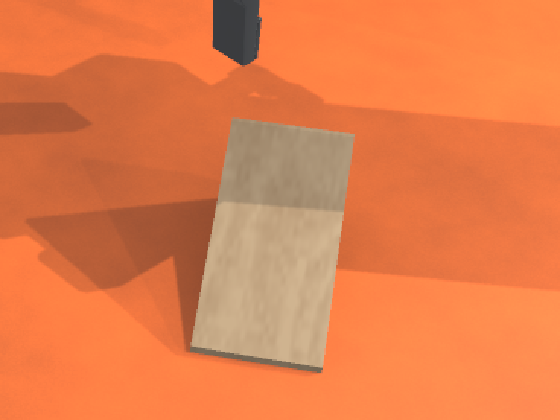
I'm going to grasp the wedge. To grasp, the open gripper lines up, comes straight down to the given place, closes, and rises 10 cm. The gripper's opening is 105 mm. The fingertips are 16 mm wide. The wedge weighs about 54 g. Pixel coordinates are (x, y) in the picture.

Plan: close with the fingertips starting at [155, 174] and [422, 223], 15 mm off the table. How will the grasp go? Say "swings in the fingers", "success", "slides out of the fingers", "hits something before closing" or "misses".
success
